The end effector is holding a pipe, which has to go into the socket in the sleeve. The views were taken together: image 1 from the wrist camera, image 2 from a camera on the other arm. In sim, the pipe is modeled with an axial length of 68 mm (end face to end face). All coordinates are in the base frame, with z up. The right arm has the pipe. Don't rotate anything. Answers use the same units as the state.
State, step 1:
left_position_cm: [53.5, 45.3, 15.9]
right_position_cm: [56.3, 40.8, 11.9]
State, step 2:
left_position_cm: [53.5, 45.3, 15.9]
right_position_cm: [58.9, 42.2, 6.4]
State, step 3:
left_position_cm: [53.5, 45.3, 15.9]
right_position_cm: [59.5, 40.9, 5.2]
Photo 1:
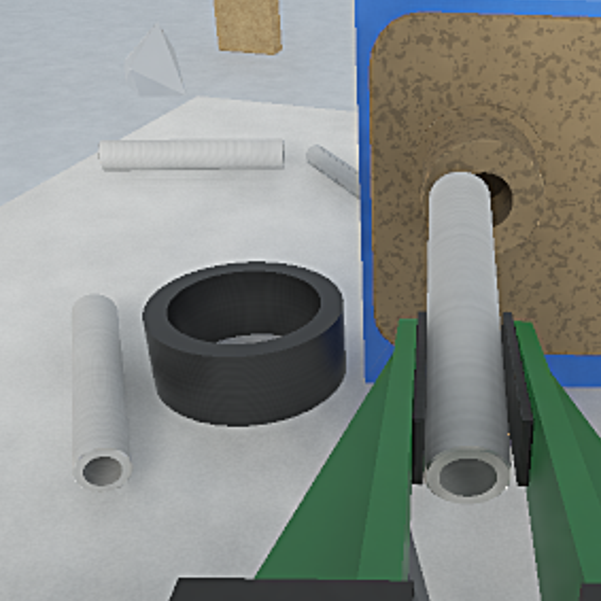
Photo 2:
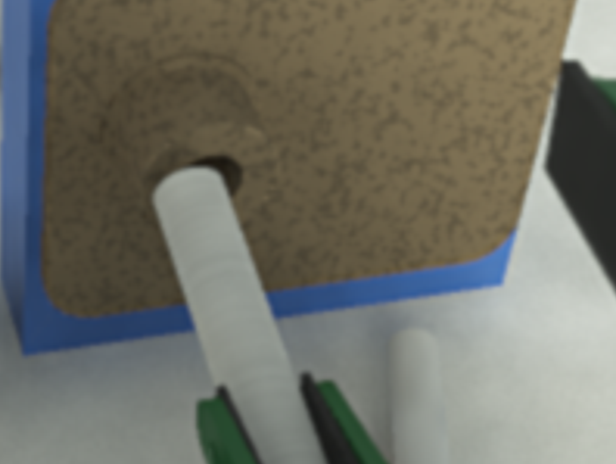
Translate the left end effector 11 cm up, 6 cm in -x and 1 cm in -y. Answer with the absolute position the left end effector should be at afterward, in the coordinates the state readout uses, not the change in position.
[47.5, 44.3, 26.9]
